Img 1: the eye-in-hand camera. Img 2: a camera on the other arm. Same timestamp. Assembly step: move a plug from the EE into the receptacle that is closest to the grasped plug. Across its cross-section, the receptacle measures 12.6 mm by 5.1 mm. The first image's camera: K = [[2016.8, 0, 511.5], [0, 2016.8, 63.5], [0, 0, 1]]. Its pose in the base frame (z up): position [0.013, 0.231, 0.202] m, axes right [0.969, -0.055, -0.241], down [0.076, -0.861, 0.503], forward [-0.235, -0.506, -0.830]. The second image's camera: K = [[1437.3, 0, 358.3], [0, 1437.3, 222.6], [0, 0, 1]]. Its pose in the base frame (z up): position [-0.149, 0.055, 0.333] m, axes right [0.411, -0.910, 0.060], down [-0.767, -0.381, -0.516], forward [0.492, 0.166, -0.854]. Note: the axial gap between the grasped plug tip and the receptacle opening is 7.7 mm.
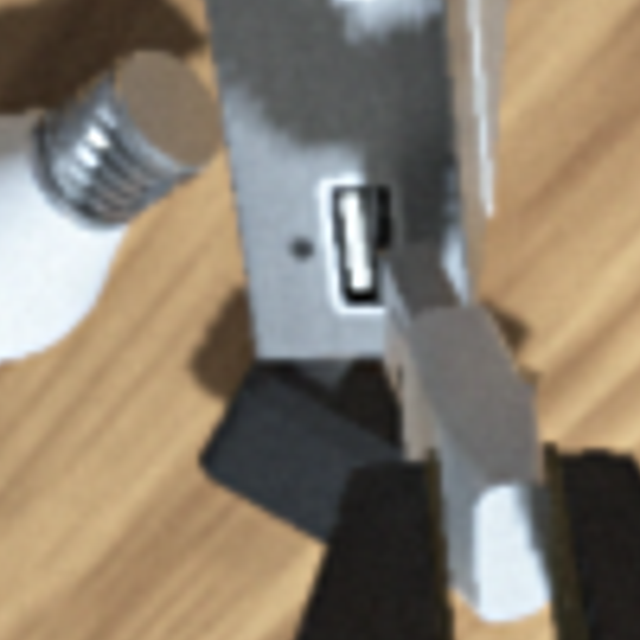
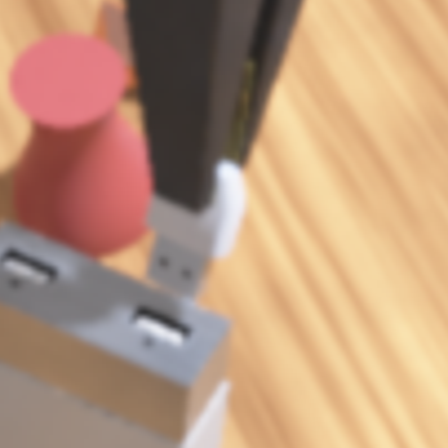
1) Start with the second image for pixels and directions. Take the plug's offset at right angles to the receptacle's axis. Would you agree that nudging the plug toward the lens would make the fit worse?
No
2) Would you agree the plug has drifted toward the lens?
No
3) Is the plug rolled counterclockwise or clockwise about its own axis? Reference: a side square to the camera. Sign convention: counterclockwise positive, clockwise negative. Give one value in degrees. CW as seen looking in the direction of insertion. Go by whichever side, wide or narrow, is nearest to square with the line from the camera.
-20.6
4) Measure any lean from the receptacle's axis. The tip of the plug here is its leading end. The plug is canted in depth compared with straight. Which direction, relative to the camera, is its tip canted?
Toward the camera
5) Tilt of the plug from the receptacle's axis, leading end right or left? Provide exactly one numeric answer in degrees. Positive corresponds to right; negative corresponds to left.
-8.8
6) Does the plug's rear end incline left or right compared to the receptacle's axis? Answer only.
right
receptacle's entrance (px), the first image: [364, 247]
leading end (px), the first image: [408, 302]
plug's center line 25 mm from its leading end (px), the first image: [495, 509]
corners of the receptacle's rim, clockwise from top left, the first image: [327, 185], [388, 184], [401, 306], [342, 307]
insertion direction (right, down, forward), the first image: [0.03, -0.51, 0.86]
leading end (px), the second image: [174, 286]
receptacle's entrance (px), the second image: [161, 324]
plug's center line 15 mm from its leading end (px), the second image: [190, 224]
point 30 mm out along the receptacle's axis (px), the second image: [168, 226]
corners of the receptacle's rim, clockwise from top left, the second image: [140, 303], [195, 328], [183, 345], [127, 321]
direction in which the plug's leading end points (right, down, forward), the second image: [-0.28, 0.83, 0.49]
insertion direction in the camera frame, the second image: [-0.14, 0.66, 0.73]
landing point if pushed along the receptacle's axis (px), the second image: [172, 310]
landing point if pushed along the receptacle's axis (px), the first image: [416, 247]
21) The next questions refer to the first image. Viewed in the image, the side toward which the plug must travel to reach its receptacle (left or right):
Left
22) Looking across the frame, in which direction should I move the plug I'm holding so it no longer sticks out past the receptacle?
To the left.
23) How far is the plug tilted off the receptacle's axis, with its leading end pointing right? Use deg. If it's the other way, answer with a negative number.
-18.5
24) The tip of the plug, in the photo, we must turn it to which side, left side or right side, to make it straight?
right
